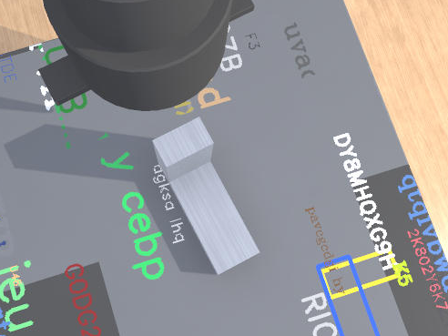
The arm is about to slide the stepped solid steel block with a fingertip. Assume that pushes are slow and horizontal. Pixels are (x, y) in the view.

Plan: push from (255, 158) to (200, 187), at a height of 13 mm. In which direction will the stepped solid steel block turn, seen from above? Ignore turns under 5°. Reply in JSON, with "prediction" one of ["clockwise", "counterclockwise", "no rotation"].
{"prediction": "no rotation"}
